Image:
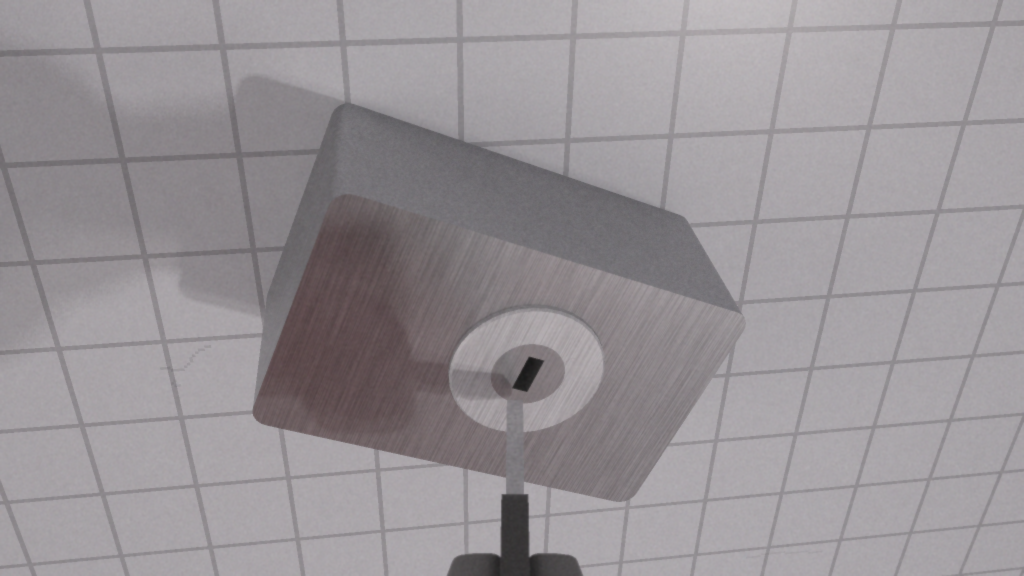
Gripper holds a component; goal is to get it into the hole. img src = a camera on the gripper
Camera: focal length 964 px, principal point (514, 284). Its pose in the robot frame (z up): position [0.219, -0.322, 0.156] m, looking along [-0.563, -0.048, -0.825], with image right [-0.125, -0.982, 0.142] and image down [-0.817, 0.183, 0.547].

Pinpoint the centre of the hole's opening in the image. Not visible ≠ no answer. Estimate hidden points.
(528, 374)
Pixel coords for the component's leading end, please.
(514, 404)
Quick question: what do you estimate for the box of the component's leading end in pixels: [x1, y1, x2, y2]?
[507, 399, 522, 409]
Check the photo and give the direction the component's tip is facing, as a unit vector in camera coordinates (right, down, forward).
[0.00, -0.55, 0.83]
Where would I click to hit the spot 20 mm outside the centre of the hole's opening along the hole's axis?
(547, 454)
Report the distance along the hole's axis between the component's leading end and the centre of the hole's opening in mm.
3.3 mm
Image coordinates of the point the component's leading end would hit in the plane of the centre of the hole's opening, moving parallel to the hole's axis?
(512, 392)
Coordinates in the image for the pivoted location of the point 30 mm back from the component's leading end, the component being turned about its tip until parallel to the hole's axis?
(544, 537)
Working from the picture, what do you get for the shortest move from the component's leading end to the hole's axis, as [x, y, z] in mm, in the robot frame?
[3.4, -3.2, 0.0]
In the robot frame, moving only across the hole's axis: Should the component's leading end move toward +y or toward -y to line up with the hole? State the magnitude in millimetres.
-y, 3.2 mm
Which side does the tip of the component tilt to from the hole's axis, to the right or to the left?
Right
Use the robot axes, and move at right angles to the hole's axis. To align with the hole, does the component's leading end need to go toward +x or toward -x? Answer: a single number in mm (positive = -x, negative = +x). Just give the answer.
-3.4
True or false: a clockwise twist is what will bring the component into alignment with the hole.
True
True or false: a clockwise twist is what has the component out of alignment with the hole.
False
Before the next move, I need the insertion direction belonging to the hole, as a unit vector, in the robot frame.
[0.00, 0.00, -1.00]
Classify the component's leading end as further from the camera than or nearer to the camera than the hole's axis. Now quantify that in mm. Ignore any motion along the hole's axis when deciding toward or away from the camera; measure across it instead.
Further, 3.2 mm
